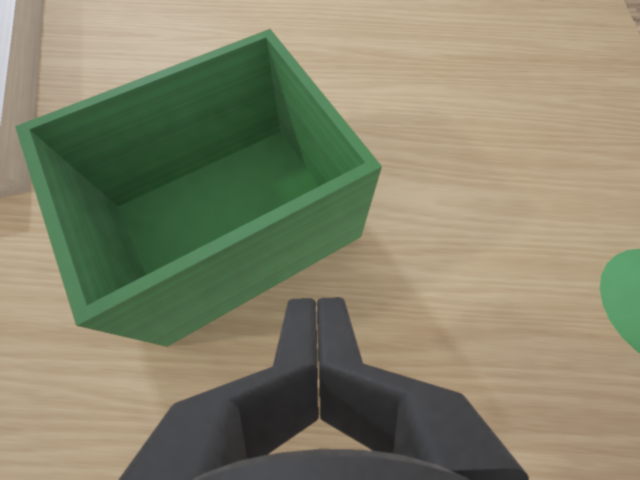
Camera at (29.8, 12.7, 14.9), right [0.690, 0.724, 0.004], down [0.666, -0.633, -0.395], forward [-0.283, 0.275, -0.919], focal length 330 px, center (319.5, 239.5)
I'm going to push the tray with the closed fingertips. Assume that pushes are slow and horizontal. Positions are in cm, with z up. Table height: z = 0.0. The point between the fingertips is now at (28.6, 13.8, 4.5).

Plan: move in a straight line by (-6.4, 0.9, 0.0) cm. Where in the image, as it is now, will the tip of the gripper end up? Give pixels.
(215, 179)

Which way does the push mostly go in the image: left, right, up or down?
up

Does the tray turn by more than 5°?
No.

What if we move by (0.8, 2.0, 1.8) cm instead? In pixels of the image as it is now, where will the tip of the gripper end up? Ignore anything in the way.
(388, 283)
